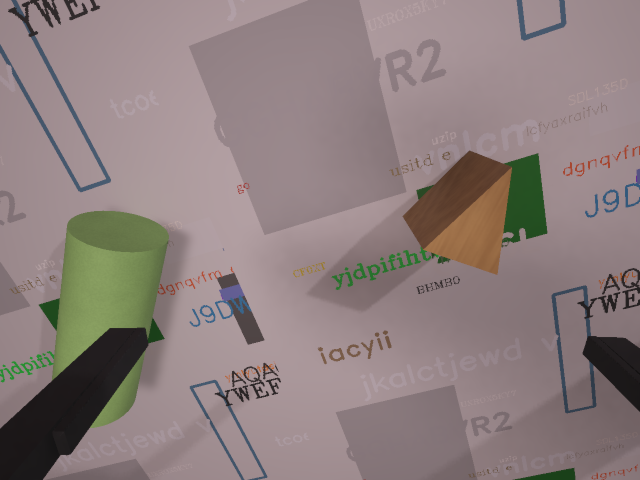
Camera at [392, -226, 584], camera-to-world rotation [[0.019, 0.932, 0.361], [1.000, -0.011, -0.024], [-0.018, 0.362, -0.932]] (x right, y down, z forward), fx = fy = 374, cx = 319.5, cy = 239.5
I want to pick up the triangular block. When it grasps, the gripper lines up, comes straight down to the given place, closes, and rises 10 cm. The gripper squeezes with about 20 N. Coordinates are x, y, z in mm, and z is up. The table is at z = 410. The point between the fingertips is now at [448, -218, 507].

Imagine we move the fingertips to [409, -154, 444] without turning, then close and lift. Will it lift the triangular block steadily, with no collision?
No.

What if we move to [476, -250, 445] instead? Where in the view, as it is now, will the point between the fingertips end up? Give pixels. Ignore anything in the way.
[274, 307]

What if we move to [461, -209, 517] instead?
[405, 414]

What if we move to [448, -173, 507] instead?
[547, 338]

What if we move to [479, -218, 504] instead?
[360, 423]
